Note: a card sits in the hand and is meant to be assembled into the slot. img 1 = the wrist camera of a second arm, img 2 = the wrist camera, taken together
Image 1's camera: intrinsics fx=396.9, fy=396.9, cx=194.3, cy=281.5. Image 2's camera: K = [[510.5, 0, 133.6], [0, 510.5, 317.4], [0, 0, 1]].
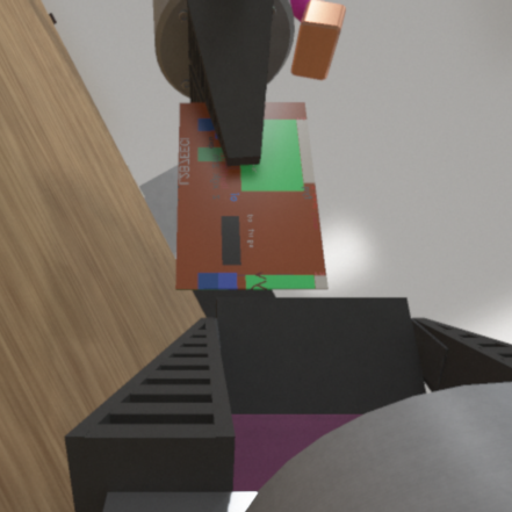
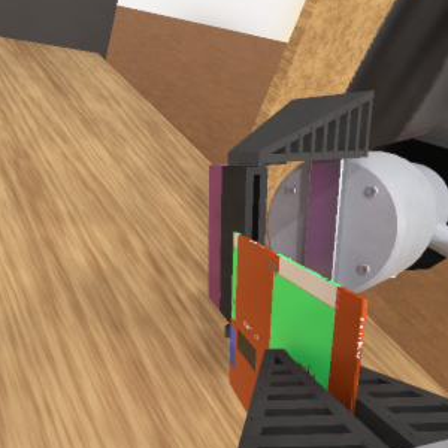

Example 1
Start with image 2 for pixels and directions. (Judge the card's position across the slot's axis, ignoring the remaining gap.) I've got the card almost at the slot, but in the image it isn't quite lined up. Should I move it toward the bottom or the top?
top
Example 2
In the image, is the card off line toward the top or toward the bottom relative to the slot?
Toward the bottom
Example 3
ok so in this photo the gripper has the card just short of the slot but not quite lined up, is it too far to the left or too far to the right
too far to the left
